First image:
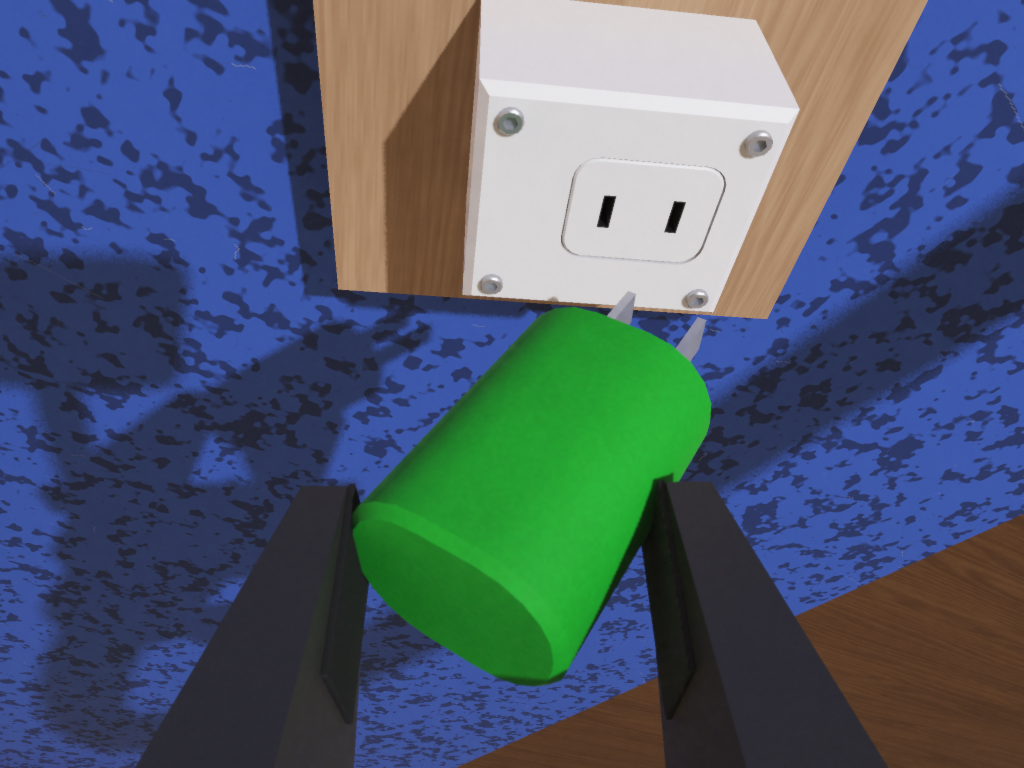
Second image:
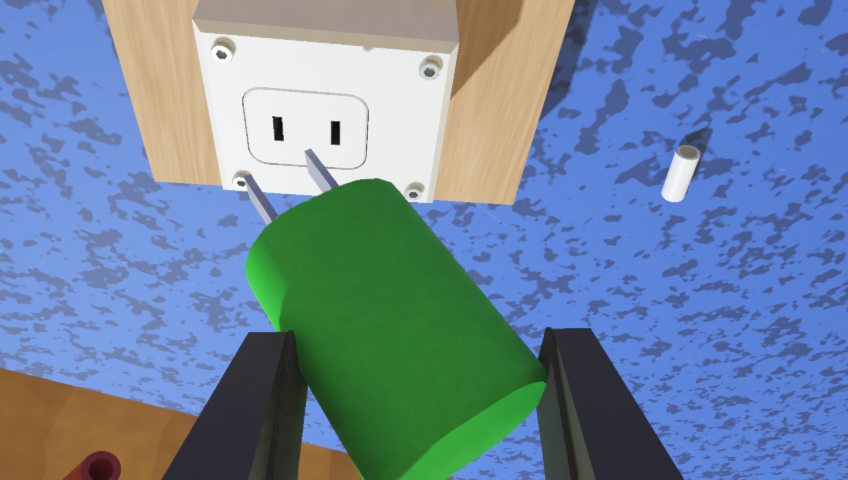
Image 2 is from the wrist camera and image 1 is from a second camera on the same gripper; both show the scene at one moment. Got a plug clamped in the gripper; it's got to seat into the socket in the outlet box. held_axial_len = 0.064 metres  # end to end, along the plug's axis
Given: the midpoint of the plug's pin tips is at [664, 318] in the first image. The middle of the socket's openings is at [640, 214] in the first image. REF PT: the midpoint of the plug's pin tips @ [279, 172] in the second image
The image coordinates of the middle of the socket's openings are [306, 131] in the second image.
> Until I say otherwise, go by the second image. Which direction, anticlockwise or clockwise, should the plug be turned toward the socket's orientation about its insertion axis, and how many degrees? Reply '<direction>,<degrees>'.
clockwise,6
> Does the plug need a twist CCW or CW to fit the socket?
It needs a 6° twist CW.
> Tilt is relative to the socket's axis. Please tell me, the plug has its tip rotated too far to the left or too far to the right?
Too far to the left.
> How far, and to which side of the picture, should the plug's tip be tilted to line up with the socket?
33° to the right
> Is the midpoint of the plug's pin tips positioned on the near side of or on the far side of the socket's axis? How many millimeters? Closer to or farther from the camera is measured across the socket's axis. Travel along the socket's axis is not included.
5.5 mm to the near side
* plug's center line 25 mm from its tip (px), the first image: [597, 407]
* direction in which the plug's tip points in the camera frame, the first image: [0.53, -0.59, 0.62]
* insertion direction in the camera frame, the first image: [-0.01, -0.76, 0.65]
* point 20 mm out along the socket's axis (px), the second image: [296, 194]
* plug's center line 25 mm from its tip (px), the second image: [341, 261]
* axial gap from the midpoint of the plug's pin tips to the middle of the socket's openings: 20.3 mm
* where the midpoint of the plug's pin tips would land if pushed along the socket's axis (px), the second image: [292, 108]
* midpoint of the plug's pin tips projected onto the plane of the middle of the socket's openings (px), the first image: [648, 242]
